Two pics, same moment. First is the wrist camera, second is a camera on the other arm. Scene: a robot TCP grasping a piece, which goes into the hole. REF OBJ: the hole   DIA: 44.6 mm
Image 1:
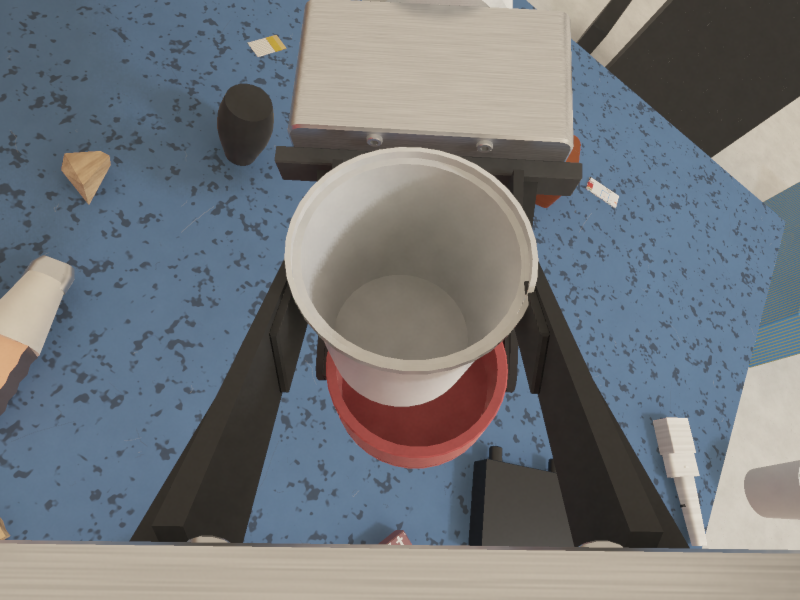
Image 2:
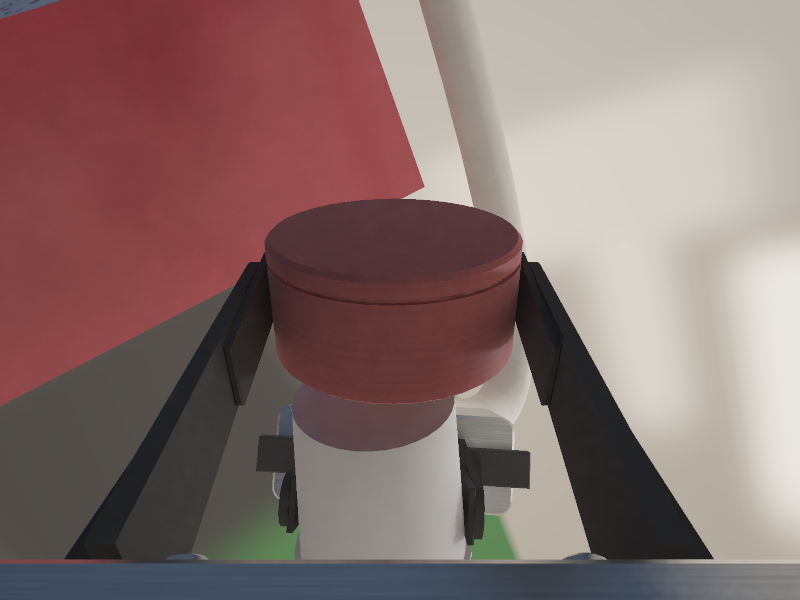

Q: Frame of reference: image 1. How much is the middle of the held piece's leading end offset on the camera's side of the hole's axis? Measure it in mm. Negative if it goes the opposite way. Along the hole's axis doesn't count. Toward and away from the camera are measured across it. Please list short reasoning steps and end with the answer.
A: Image 1: leading end at [400, 336], hole at [416, 364]
Image 2: leading end at [373, 397], hole at [394, 336]
Let g be the gap along the axis, d the offset away from image 1's camera, and s the offset to the right in image 1
s ≈ -4.8 mm
In image 1 it looks 6.5 mm out along the axis: 0.29 g + 0.95 d + 0.05 s = 6.5
In image 2 it looks 13.5 mm out along the axis: 0.88 g + 0.48 d = 13.5
Solving: g = 13.8 mm, d = 2.9 mm
=> -2.9
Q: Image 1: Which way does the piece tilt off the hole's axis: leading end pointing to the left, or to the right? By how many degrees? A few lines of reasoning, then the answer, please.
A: Leading end at [400, 336]
30 mm back along its center line: [407, 286]
If it were straight, that would be at [402, 286]
The difference has a component of 5.3 px to the right
At about 4.89 px/mm, that's 5.3 / 4.89 = 1.1 mm
Its back end leans asin(1.1 / 30) = 2° that way, so its leading end points to the left
=> 2 deg left
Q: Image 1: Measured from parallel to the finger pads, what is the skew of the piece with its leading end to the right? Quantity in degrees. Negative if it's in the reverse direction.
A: -4
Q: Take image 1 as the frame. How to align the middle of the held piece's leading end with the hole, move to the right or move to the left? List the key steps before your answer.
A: Leading end at [400, 336], hole at [416, 364]
Gap along the axis ≈ 13.9 mm
Pushed straight in, it lands at [400, 353]
Its miss has a component of 17.2 px to the left
Scale that way ≈ 3.61 px/mm
Offset = 17.2 / 3.61 = 4.8 mm
=> right
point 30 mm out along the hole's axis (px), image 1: [421, 325]
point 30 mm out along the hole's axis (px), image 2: [395, 446]
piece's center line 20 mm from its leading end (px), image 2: [378, 466]
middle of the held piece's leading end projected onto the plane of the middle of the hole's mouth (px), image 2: [372, 342]
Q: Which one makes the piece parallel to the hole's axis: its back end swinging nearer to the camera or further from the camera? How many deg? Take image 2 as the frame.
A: 0 deg
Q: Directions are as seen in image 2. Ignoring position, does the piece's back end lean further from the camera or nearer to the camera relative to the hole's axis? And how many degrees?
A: 0 deg
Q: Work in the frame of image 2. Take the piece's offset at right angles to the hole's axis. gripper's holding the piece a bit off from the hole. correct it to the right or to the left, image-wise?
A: to the right
